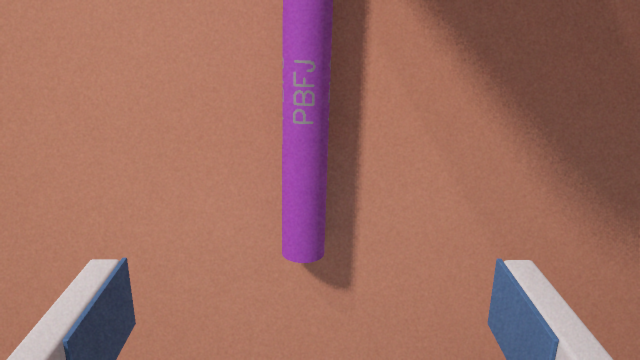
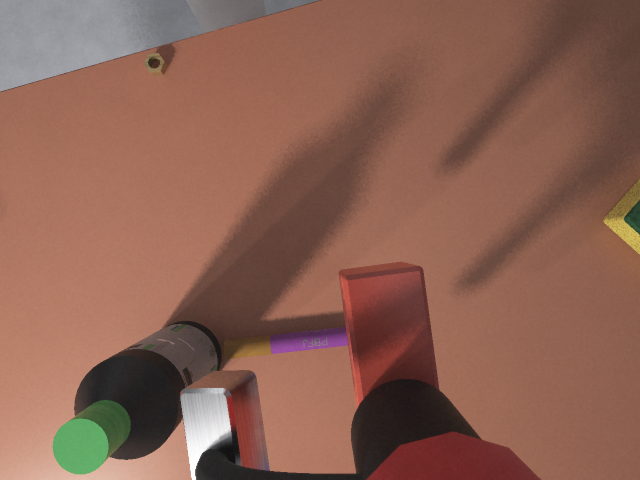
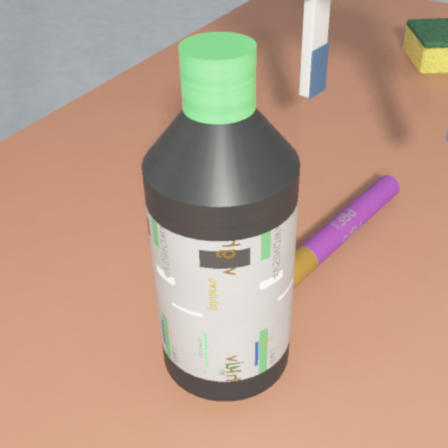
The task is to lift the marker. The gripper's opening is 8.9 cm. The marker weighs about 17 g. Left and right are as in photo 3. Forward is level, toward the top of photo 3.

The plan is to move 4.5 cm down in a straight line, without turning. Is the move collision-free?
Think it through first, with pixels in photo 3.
Path of the gripper's tip: [380, 113] to [371, 175]
Height above the table: 7.0 cm to 2.6 cm
Nothing is in the way.
Answer: Yes
